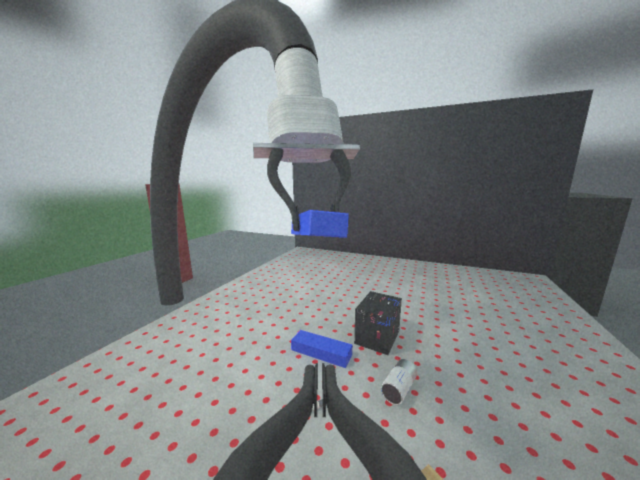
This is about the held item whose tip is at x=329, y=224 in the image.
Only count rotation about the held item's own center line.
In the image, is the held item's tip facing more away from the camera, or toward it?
Toward
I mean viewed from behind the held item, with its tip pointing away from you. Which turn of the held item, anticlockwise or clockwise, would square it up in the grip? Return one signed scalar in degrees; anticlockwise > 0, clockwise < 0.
-8
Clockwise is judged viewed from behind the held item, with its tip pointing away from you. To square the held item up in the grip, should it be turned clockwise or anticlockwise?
Clockwise
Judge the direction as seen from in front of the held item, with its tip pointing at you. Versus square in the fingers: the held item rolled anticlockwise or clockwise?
Clockwise
